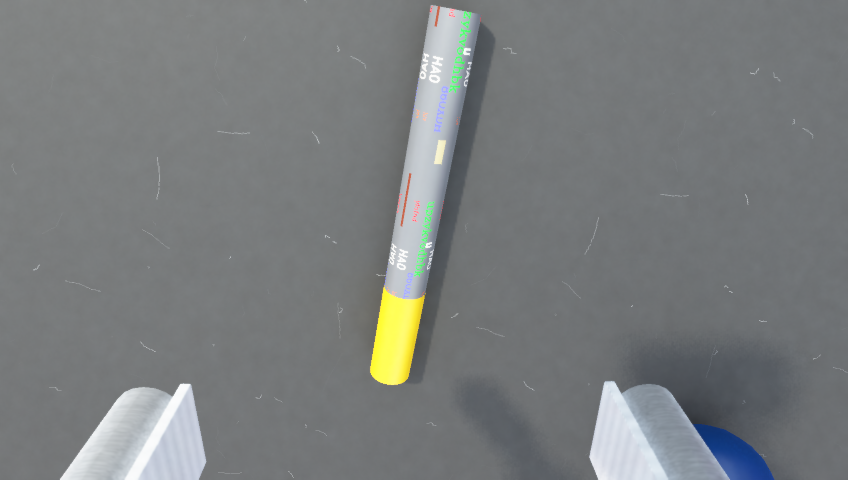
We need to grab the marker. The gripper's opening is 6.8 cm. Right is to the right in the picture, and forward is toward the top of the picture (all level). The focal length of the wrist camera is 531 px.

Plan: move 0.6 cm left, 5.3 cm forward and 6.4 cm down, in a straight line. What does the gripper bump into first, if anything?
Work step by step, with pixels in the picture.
Path of the gripper's tip: (400, 421) to (374, 59)
Height above the table: 11.7 cm to 5.3 cm
Nothing is in the way.
Answer: Nothing

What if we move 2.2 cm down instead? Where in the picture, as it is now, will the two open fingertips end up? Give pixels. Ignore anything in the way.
(236, 347) and (562, 346)

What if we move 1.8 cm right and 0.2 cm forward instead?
(307, 412) and (700, 409)
